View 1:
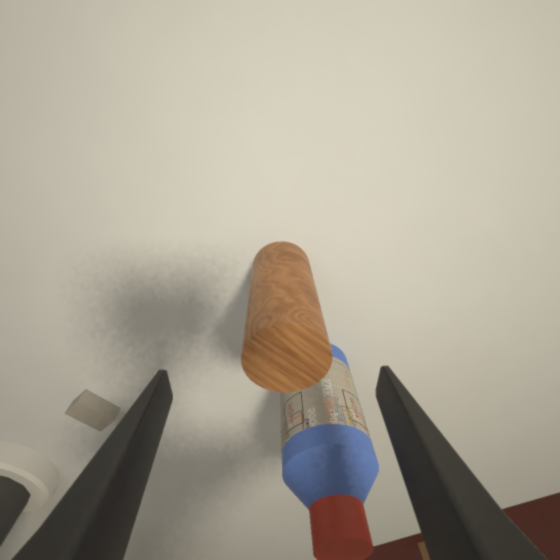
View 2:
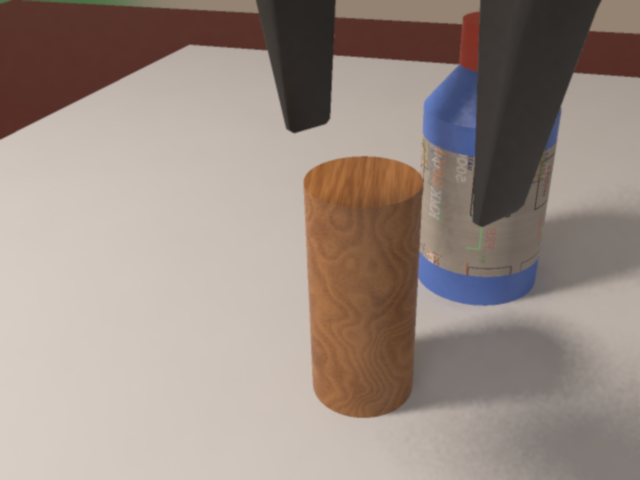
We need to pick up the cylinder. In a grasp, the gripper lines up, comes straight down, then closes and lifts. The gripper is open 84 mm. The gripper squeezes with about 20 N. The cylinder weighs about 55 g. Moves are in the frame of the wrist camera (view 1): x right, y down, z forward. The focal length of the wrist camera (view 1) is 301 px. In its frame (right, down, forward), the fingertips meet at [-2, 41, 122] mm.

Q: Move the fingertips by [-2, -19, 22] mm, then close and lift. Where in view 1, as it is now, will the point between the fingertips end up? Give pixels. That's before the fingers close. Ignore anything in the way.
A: [270, 326]

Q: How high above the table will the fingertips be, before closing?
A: 60 mm

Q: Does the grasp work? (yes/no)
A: yes

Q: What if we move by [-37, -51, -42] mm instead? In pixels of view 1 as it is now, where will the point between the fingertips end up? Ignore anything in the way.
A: [131, 243]

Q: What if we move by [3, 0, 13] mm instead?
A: [282, 371]

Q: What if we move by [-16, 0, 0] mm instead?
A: [236, 381]

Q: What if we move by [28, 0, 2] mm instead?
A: [341, 379]

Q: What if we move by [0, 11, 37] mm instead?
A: [275, 378]

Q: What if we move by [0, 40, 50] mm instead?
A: [276, 422]

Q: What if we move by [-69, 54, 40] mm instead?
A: [147, 457]

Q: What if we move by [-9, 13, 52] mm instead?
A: [261, 373]
